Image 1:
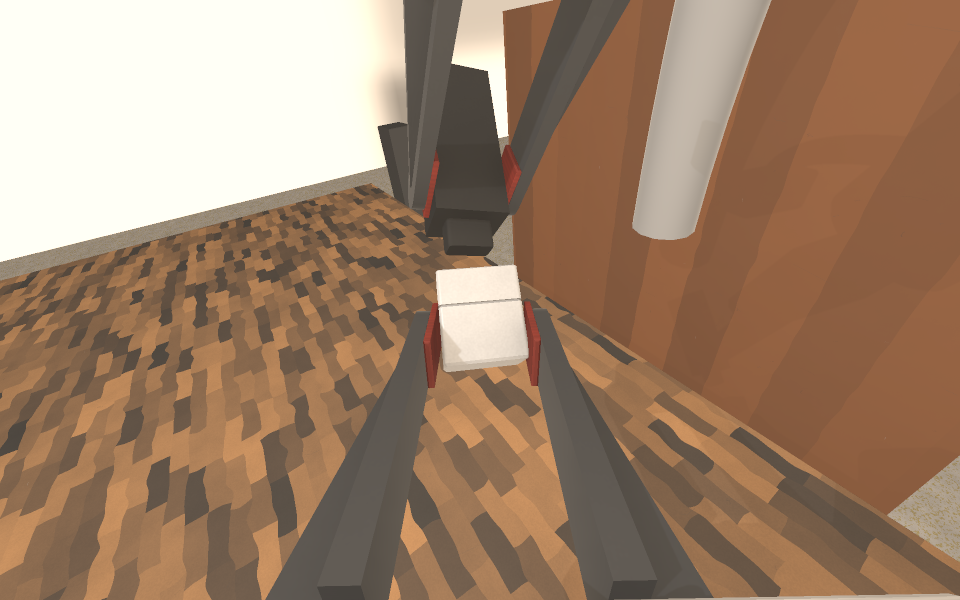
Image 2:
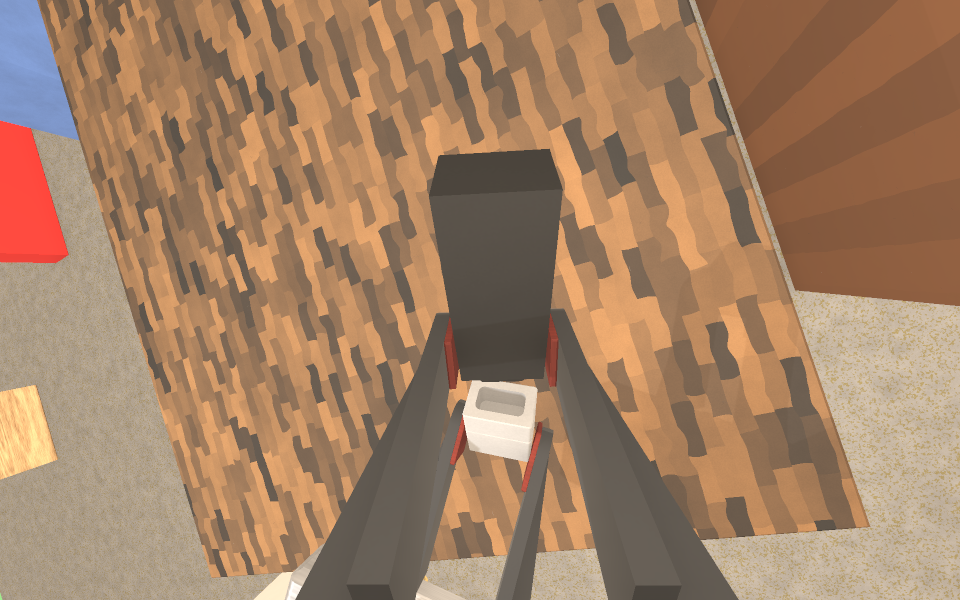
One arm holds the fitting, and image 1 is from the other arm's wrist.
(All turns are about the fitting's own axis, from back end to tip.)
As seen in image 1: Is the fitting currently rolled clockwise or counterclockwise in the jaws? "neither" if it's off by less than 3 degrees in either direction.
neither
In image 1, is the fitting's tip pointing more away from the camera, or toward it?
toward
